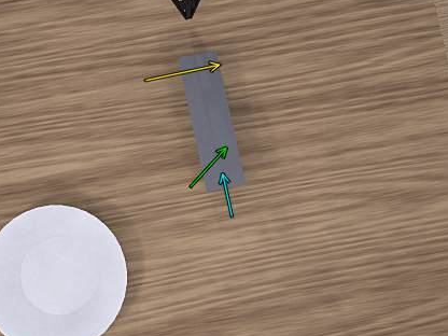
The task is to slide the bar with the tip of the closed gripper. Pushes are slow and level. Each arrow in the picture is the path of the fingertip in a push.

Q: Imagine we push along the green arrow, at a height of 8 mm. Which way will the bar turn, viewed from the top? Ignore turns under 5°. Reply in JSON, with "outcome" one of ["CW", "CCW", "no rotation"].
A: {"outcome": "CCW"}
